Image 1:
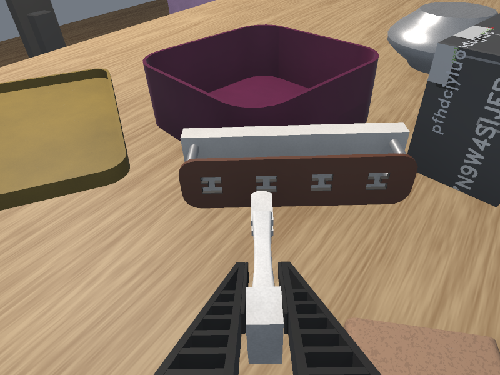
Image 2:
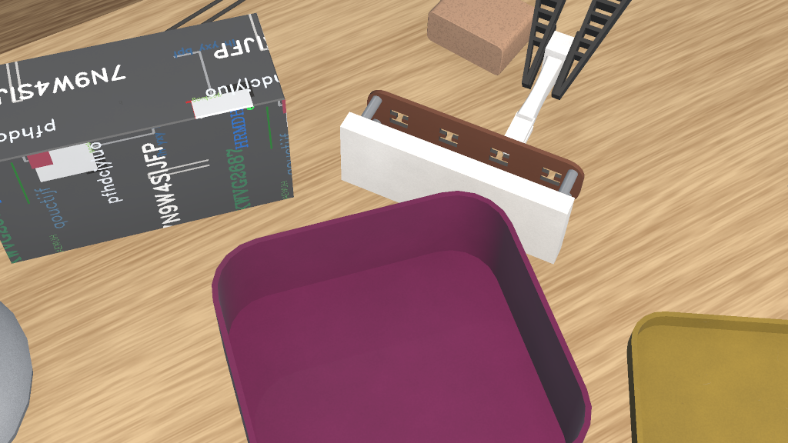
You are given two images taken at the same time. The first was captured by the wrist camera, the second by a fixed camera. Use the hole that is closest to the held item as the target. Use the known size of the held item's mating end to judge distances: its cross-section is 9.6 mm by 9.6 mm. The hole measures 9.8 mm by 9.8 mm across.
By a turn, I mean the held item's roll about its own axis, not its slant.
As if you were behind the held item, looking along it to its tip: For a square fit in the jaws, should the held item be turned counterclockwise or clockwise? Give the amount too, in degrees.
0.0°
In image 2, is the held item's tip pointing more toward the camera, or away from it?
toward
